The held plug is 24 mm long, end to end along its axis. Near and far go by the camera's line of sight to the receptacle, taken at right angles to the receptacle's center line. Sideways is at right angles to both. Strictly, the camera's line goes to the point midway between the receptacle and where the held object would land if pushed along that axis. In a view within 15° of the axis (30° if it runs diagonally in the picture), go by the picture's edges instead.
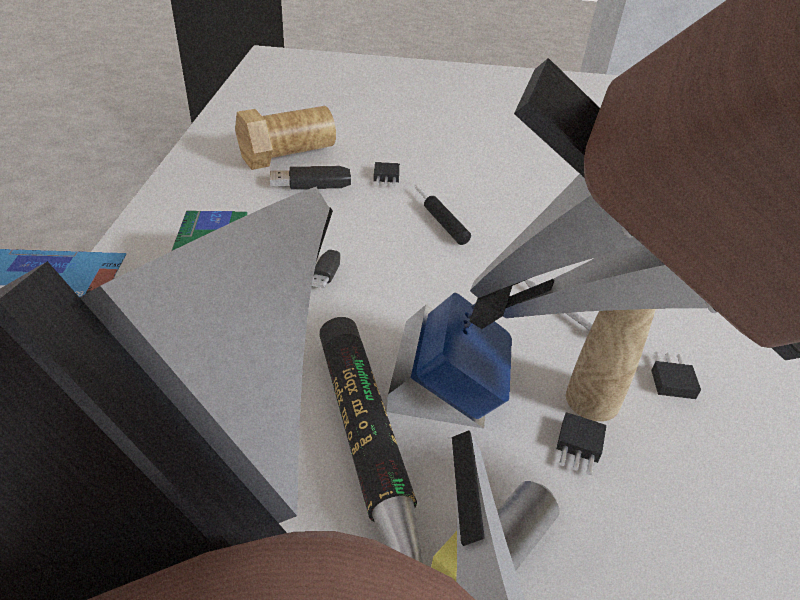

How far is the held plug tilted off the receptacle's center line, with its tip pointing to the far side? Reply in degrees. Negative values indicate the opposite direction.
19.8
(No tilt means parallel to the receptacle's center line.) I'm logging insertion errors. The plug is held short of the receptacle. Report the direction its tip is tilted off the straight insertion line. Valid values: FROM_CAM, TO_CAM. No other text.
FROM_CAM
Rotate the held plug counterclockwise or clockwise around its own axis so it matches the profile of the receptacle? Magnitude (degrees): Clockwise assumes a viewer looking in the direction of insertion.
0.0°
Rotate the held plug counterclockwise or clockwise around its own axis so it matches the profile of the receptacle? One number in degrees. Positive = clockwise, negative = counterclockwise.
0.0
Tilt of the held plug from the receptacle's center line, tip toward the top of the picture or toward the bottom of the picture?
up
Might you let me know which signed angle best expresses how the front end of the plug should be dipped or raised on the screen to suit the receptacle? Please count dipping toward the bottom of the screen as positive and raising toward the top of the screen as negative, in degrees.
+2.4°
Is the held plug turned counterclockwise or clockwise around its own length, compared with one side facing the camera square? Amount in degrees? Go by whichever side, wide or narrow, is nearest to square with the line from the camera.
30.0° counterclockwise
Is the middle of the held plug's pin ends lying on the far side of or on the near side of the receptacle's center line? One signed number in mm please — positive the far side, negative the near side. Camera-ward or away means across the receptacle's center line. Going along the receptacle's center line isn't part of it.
2
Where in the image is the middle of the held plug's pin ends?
[469, 316]
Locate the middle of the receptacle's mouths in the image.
[466, 323]
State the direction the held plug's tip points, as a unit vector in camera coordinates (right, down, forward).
[-0.43, 0.37, 0.82]
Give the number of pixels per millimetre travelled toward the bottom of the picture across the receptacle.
2.5
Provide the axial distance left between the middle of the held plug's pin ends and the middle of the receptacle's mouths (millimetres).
2
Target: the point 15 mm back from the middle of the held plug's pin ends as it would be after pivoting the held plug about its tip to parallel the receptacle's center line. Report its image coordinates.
[495, 296]
